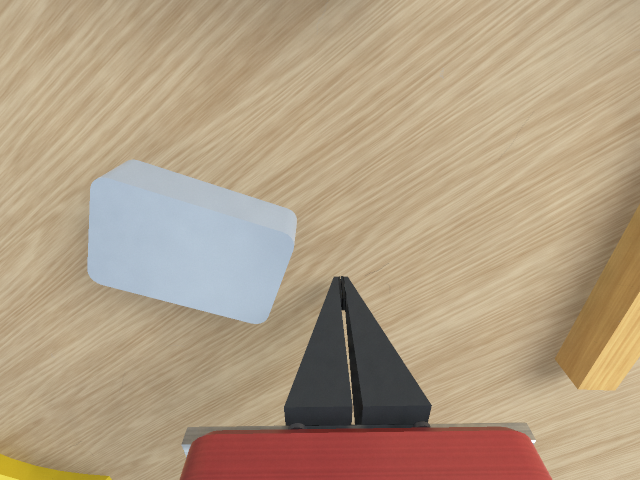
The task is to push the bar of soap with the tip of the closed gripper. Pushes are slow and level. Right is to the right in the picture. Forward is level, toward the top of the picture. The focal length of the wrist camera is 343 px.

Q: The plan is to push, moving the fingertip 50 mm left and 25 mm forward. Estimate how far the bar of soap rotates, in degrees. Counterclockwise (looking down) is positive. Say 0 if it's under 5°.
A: 13
